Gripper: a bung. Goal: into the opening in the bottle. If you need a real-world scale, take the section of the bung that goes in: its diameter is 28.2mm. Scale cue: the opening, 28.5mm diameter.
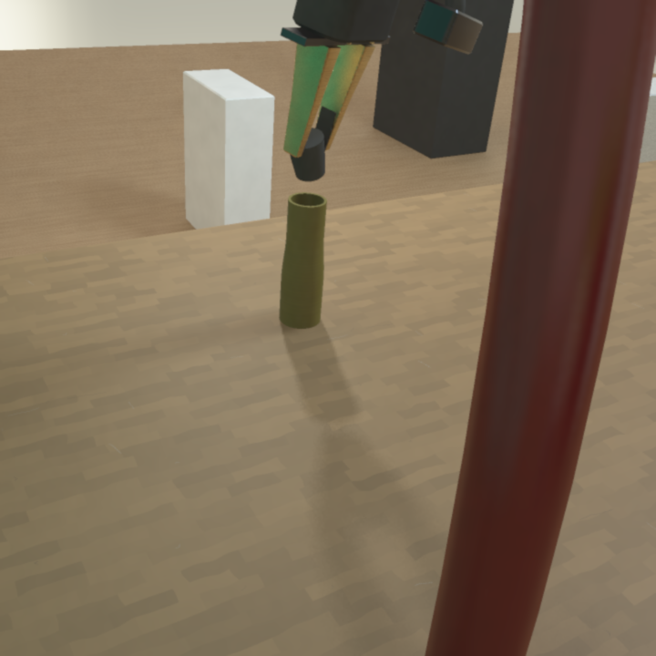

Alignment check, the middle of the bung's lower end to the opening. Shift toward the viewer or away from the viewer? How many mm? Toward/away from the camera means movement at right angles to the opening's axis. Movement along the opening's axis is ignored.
Hard to tell from this view: somewhere between 2.0 mm toward and 8.0 mm away. A closer look or another angle would help.
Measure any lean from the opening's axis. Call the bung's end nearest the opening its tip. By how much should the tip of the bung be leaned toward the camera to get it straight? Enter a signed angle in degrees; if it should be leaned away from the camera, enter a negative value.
16°
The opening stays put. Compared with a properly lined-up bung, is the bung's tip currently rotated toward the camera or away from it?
The tip is rotated 16° away from the camera.
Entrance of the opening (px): (307, 199)
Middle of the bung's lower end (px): (310, 172)
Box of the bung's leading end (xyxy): [295, 163, 325, 181]
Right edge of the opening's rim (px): (324, 200)
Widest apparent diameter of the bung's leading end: 30 px
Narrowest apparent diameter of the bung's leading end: 18 px
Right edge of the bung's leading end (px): (325, 171)
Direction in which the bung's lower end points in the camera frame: [0.11, 0.67, 0.73]
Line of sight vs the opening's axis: 68 deg
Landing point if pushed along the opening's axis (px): (308, 200)
